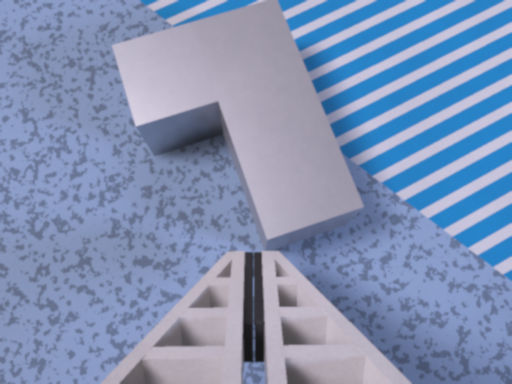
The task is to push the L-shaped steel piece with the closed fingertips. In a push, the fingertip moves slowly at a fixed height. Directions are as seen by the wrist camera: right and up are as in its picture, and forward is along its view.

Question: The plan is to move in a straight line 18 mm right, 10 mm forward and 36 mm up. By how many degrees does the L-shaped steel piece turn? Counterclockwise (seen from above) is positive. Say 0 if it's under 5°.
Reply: 29

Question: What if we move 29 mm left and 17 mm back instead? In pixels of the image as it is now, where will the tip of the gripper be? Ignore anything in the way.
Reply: [132, 280]

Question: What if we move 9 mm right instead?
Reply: [286, 269]
